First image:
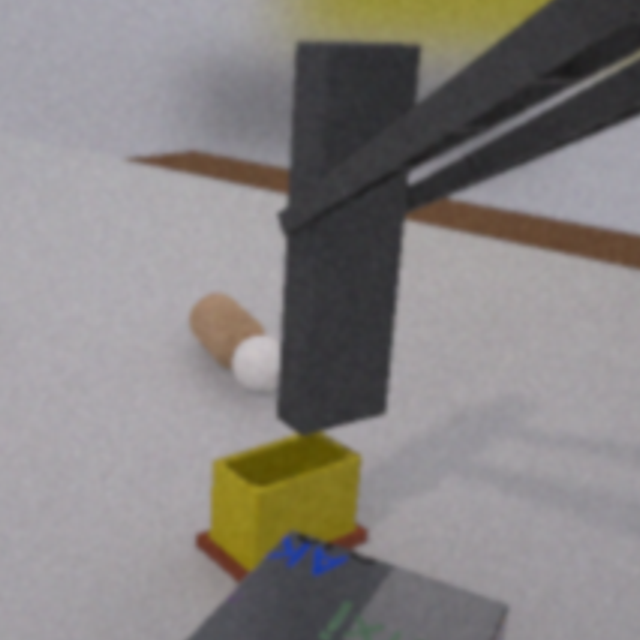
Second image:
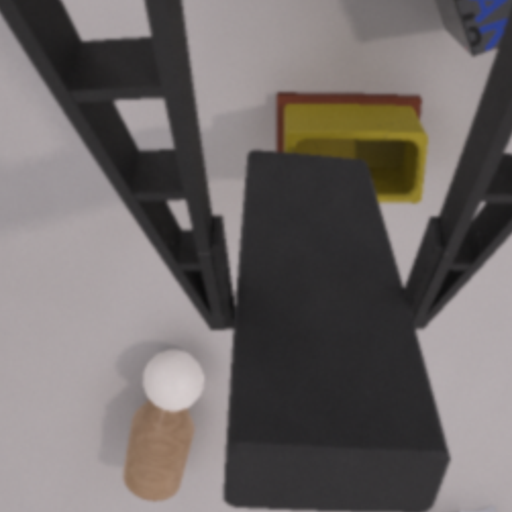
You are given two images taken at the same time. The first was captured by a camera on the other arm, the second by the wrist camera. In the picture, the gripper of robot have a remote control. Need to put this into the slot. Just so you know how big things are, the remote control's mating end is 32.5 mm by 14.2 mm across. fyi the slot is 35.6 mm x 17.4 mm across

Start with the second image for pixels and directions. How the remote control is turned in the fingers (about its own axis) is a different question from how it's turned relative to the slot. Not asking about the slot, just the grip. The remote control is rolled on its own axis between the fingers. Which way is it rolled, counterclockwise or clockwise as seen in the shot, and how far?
Clockwise, 6°

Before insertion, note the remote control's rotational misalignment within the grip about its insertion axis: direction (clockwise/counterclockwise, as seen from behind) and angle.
Clockwise, 6°

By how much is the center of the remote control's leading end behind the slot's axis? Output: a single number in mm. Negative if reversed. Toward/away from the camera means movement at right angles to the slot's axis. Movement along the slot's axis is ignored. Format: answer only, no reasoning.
-4.2

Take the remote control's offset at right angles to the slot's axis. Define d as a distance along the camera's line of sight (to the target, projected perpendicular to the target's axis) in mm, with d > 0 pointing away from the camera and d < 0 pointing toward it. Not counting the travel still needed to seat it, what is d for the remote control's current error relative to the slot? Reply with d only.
-4.2

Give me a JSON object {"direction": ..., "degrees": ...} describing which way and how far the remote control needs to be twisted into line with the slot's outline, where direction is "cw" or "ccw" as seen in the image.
{"direction": "ccw", "degrees": 6}

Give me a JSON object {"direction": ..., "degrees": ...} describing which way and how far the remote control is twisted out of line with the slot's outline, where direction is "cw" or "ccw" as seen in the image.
{"direction": "cw", "degrees": 6}

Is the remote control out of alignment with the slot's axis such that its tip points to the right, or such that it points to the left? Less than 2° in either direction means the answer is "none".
none

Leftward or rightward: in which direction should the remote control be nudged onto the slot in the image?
Rightward

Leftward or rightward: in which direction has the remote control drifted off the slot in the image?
Leftward
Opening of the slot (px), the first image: (288, 457)
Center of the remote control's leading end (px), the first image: (331, 416)
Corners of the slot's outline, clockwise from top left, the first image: (221, 461), (314, 431), (352, 454), (258, 487)
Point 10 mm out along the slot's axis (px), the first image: (290, 427)
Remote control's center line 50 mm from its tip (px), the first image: (343, 255)
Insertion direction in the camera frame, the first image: [-0.04, 0.95, 0.32]
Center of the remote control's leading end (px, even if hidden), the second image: (305, 177)
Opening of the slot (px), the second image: (356, 168)
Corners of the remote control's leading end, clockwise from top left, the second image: (250, 151), (364, 161), (357, 203), (246, 193)
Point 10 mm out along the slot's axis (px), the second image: (359, 182)
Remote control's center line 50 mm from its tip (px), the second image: (315, 274)
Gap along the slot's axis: 10.1 mm
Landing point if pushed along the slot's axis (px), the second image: (304, 163)
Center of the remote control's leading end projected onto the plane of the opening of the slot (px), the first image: (329, 447)

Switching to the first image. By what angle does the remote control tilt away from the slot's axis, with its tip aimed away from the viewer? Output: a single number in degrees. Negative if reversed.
0
